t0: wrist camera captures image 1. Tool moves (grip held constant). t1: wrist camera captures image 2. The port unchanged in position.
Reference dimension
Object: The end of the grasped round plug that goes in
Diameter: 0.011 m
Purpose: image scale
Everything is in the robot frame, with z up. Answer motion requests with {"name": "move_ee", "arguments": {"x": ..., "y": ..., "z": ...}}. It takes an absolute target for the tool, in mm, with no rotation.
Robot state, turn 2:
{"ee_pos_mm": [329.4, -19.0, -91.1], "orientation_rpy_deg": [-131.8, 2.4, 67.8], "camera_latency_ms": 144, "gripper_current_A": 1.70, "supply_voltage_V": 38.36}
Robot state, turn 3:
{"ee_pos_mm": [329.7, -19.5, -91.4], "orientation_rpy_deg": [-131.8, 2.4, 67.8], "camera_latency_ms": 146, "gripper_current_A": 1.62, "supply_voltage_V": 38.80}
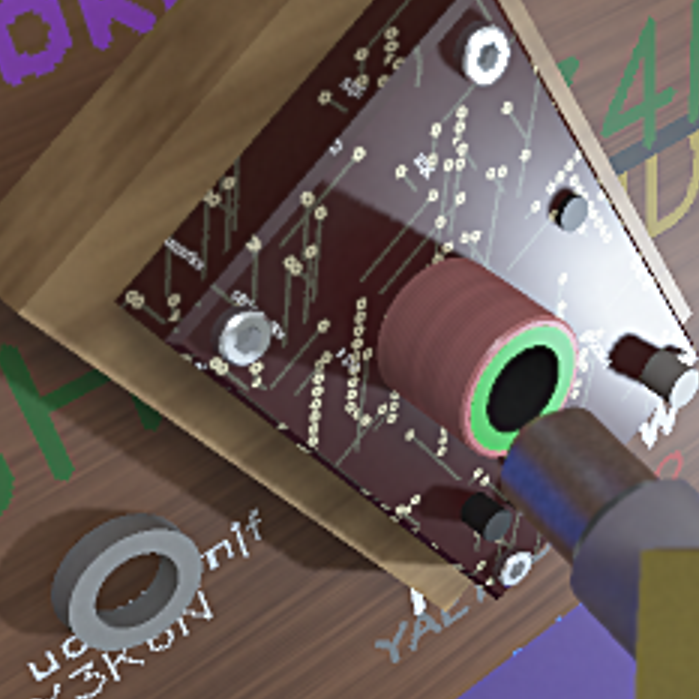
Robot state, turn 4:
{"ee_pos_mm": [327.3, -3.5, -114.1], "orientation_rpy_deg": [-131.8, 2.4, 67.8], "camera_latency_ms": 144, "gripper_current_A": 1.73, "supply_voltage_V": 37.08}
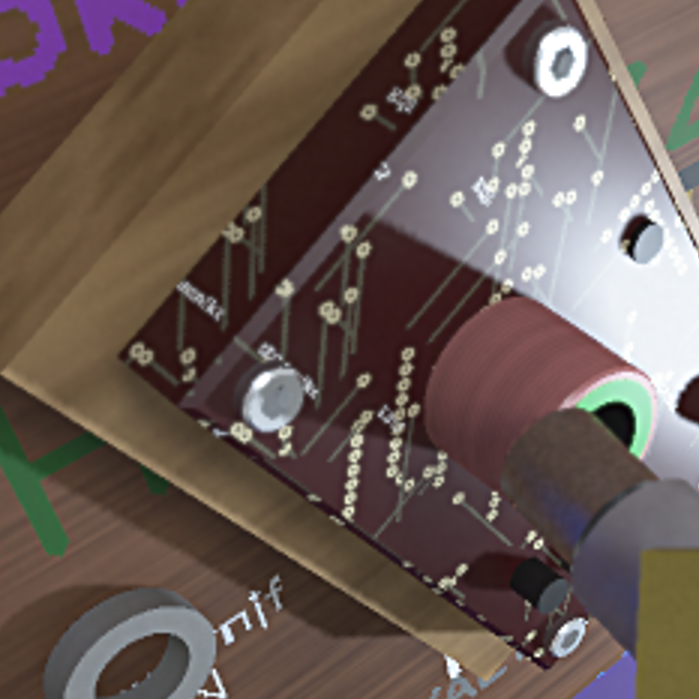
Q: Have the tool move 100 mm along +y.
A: {"name": "move_ee", "arguments": {"x": 327.3, "y": 96.5, "z": -114.1}}
